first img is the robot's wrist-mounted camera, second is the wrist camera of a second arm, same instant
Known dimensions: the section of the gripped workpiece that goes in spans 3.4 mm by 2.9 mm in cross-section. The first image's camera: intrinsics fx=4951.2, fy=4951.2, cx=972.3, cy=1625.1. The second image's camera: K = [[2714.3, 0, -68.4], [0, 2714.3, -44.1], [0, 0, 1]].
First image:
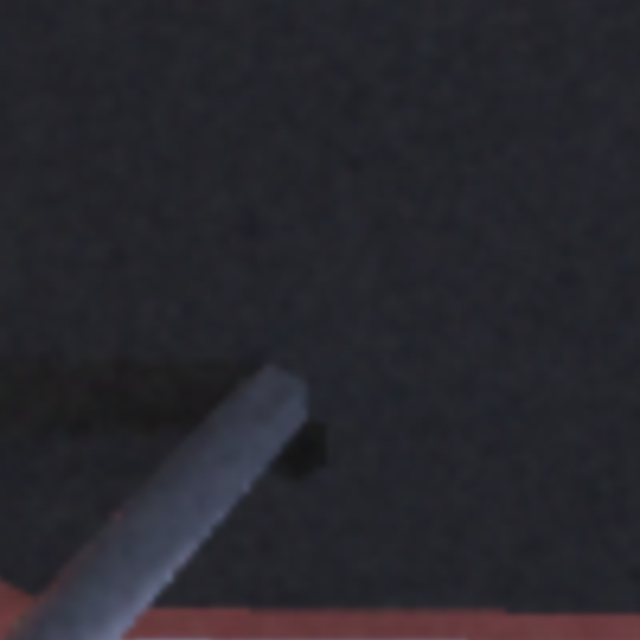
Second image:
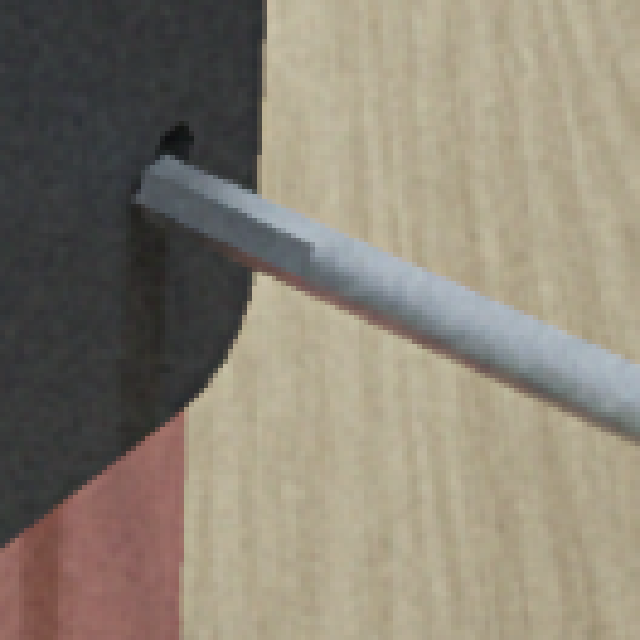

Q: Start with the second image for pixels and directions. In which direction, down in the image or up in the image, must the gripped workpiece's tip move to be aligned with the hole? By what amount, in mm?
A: up, 2 mm

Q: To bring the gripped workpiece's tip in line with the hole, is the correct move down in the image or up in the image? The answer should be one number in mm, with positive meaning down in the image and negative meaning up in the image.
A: -2

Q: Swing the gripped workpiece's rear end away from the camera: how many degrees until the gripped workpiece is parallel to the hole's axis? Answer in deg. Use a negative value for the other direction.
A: -4

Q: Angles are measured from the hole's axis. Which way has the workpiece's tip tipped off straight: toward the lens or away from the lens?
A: Toward the lens, by 4°.
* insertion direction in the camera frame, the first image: [0.00, -0.40, 0.92]
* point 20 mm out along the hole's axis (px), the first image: (232,528)
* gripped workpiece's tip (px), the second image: (150,185)
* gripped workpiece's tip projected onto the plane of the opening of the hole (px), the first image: (275,398)
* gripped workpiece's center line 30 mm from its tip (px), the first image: (133,557)
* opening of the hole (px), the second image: (172,154)
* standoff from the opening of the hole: 0 mm
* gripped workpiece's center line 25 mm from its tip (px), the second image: (608,392)

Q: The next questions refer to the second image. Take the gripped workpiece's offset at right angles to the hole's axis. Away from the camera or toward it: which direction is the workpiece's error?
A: Toward the camera.

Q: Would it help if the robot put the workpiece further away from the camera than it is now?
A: Yes
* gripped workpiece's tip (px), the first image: (275,399)
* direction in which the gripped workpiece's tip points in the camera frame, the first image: [0.07, -0.44, 0.90]
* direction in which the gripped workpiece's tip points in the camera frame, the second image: [-0.78, -0.33, 0.54]
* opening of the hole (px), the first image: (292,444)
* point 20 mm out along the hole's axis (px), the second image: (522,298)
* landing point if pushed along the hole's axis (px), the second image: (146,183)

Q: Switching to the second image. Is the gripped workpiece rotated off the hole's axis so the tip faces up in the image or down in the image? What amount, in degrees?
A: up, 1°

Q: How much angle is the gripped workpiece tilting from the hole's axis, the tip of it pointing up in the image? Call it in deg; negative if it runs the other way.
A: 1
